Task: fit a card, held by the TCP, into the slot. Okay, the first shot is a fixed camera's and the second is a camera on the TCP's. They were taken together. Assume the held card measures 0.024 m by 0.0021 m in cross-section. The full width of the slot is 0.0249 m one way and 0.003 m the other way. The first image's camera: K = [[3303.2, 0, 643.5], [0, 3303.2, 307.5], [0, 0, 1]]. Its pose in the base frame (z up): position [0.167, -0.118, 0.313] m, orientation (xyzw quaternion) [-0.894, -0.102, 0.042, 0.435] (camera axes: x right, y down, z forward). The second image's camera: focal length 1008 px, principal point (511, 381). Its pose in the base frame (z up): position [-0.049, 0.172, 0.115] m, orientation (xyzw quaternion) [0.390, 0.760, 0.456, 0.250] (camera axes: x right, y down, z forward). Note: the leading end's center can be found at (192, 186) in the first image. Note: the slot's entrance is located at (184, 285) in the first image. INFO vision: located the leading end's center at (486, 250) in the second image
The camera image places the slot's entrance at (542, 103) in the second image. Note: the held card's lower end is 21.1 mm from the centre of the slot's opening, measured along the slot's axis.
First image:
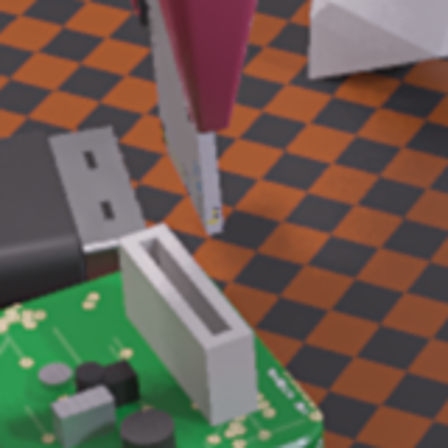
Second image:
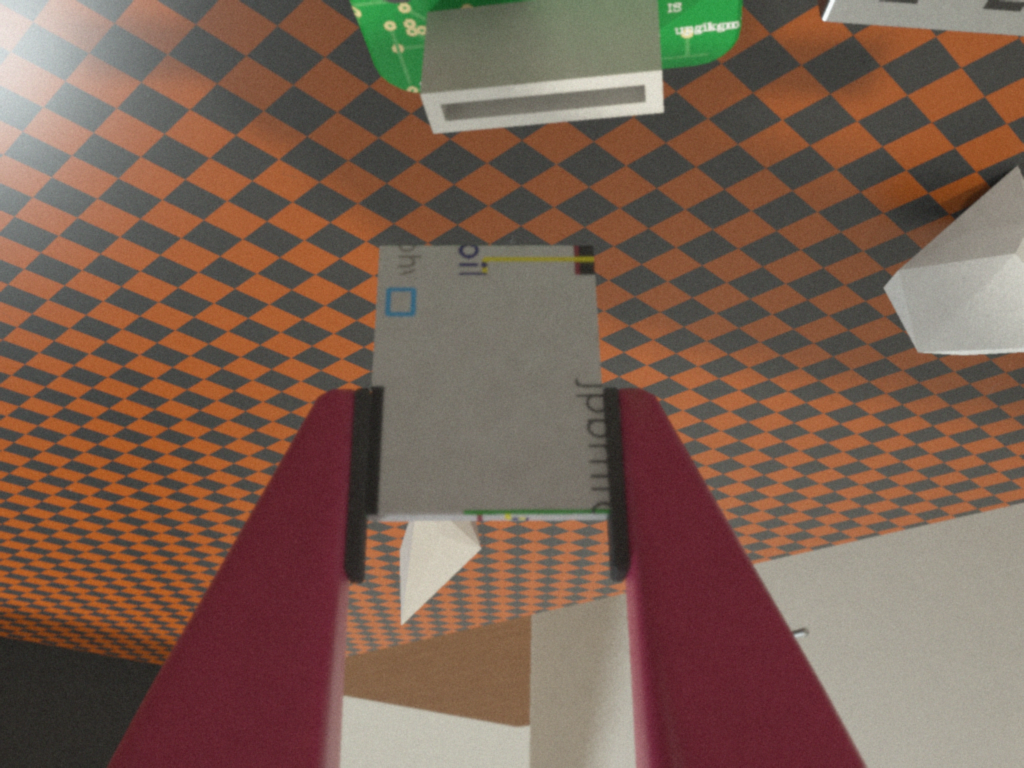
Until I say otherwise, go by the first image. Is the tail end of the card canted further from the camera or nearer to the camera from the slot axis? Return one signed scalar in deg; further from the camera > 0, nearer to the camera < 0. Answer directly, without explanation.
+2
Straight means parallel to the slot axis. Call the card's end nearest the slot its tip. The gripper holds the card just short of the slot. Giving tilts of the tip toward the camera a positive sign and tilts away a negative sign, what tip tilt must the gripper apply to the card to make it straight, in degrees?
-2°
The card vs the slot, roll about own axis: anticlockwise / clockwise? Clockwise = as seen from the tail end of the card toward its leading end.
Clockwise
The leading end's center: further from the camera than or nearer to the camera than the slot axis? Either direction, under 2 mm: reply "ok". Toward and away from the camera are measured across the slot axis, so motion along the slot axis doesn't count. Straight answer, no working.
Nearer
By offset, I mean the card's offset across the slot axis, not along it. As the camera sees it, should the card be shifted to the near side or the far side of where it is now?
the far side
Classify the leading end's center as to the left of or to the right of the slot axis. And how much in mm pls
Right, 2.3 mm
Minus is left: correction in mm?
-2.3 mm
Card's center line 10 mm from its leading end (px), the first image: (186, 124)
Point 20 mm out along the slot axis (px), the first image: (173, 169)
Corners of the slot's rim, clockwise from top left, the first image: (137, 242), (156, 235), (232, 329), (212, 336)
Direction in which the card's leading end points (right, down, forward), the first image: [0.01, 0.81, 0.59]
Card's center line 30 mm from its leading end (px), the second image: (487, 498)
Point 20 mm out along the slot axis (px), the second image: (540, 238)
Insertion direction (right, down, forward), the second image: [0.02, -0.89, 0.46]
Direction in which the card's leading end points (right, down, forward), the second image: [-0.01, -0.89, 0.46]
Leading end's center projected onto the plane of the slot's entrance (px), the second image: (492, 108)
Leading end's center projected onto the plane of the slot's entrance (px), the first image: (203, 308)
